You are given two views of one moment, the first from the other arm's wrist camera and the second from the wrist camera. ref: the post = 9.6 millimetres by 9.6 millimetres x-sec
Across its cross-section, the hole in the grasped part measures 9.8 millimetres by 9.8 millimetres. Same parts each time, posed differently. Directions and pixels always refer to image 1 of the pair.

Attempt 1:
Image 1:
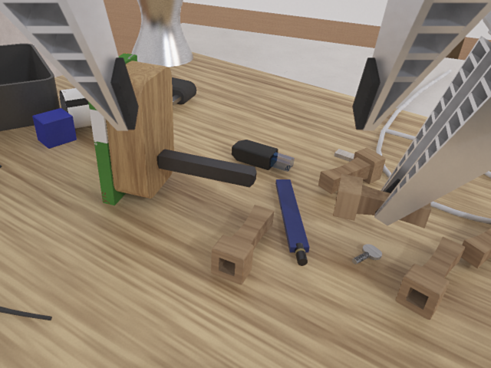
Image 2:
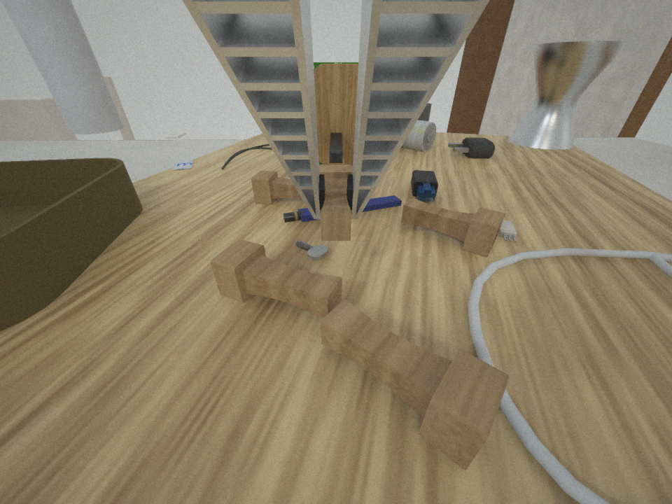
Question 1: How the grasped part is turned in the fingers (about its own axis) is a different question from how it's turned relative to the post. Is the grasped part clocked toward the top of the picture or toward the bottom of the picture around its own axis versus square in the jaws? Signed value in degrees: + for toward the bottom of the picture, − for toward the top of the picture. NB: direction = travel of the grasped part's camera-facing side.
0.0
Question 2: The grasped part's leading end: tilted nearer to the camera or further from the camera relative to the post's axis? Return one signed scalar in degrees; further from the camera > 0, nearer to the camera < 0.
0.0
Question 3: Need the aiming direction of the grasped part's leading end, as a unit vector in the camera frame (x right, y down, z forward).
[-0.96, -0.20, 0.20]
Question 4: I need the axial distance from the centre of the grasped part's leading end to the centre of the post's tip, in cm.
5.13

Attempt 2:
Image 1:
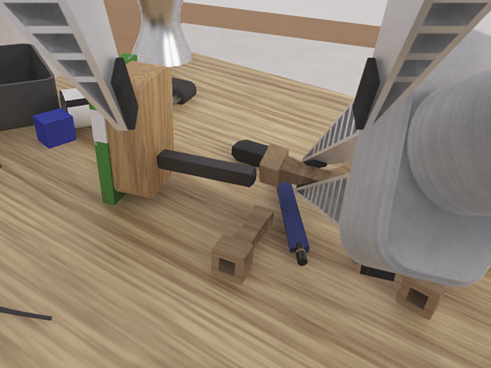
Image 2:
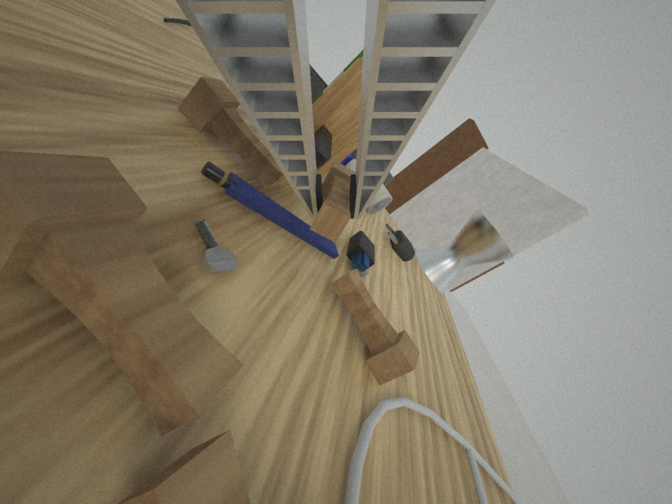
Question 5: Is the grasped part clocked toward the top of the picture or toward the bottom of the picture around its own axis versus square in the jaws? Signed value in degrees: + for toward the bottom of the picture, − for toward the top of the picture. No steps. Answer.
-27.3
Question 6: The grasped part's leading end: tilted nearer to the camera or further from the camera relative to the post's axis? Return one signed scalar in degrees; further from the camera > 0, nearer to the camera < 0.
+3.8
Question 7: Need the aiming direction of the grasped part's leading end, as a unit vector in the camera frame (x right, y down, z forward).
[-0.92, -0.30, 0.26]
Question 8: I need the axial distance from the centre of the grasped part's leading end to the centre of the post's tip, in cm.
0.14

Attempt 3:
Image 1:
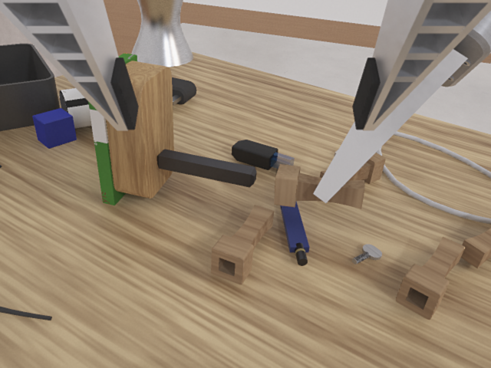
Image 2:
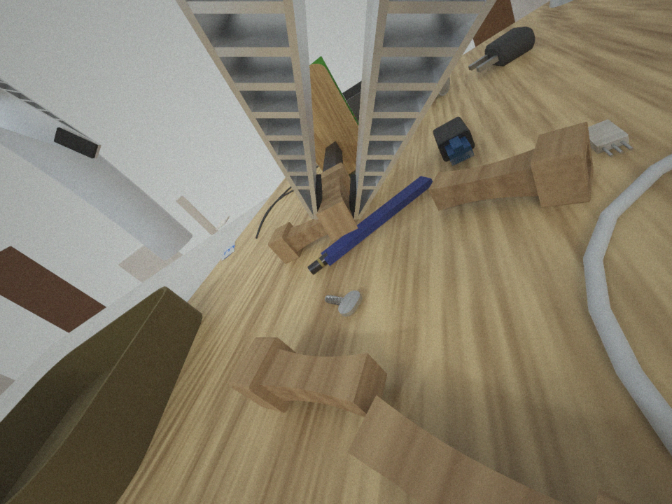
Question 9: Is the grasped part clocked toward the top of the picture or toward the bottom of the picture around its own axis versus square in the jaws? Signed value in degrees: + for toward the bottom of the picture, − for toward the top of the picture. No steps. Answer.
+28.0
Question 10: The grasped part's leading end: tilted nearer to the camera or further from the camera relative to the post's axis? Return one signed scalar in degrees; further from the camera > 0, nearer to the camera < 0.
-1.5
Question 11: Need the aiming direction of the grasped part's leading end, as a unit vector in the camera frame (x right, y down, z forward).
[-0.98, -0.12, 0.17]
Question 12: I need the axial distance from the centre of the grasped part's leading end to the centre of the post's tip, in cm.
1.40

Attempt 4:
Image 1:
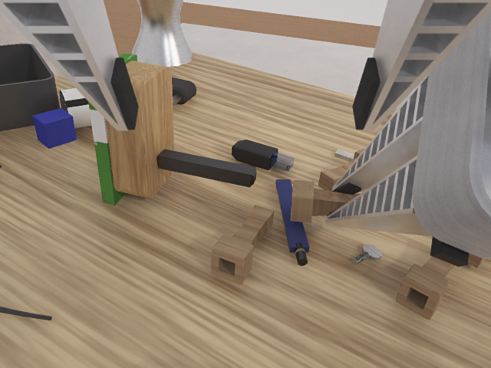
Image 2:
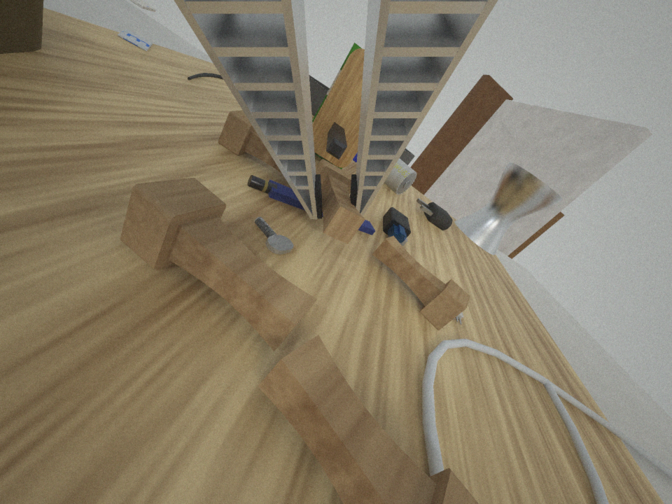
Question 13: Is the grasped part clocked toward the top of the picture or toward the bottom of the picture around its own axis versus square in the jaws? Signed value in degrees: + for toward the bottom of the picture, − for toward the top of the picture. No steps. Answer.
-31.5
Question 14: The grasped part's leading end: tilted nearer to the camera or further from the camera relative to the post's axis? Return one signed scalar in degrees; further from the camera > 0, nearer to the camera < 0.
-3.6
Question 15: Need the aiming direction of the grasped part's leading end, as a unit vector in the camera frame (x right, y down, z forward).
[-0.99, -0.08, 0.13]
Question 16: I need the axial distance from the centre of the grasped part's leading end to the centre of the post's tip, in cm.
2.47

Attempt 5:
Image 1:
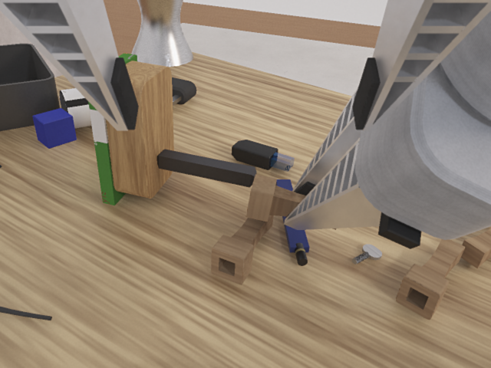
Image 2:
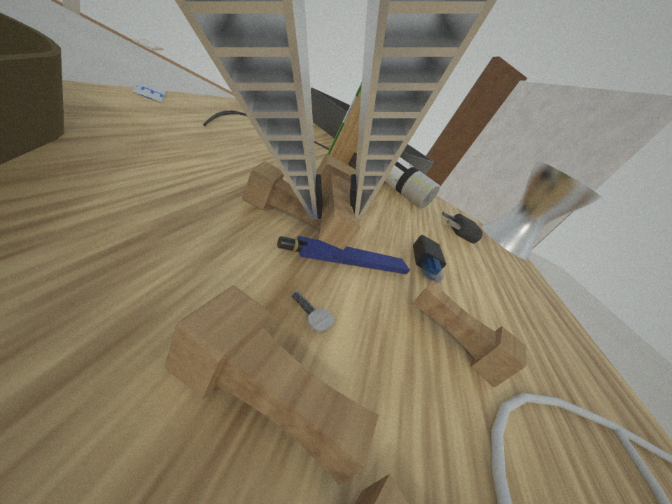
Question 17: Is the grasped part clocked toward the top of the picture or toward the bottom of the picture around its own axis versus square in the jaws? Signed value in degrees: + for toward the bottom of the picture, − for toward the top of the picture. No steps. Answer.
-30.6
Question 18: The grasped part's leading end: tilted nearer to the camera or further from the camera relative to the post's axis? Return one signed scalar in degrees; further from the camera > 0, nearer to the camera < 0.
-7.7
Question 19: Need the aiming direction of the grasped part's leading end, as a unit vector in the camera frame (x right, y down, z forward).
[-0.98, -0.21, 0.06]
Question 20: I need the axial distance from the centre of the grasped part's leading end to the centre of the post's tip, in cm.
0.26

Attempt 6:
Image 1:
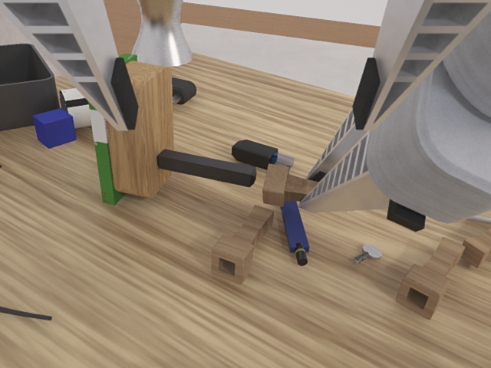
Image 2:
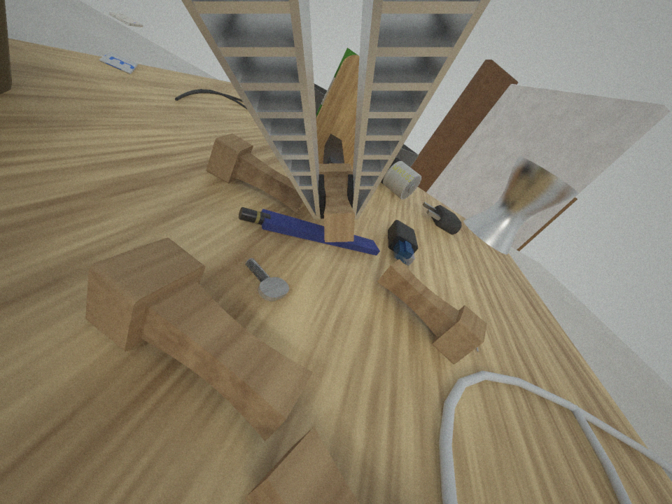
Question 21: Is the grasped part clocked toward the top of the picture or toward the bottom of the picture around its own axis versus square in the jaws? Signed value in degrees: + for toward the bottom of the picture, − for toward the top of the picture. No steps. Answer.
0.0
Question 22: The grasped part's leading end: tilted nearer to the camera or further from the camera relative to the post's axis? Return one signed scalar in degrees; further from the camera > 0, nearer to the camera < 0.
-2.3
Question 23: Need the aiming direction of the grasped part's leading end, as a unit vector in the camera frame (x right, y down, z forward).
[-0.97, -0.17, 0.16]
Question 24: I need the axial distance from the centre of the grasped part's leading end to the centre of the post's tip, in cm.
0.67
